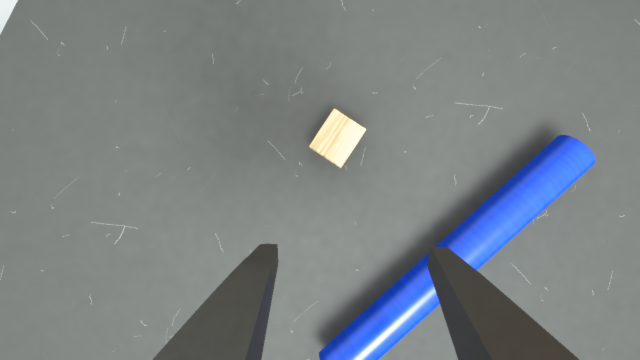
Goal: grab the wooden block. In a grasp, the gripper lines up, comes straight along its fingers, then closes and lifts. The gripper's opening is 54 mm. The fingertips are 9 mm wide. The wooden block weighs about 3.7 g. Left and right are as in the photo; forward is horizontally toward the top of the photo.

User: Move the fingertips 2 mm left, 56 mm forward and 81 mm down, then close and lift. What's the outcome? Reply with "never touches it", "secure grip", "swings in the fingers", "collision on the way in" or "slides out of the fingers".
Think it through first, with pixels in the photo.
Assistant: Open fingertips: (292, 130) and (385, 131)
Their height above the table: 6 mm
Way in: clear.
The fingers overlap it by 7 mm from their tips.
Width at the pads: 30 mm
Once gripped, the pads press on it about 10° from head-on.
Weight: about 3.7 g
Center of mass: (337, 138)
The pads can hold that.
Answer: secure grip
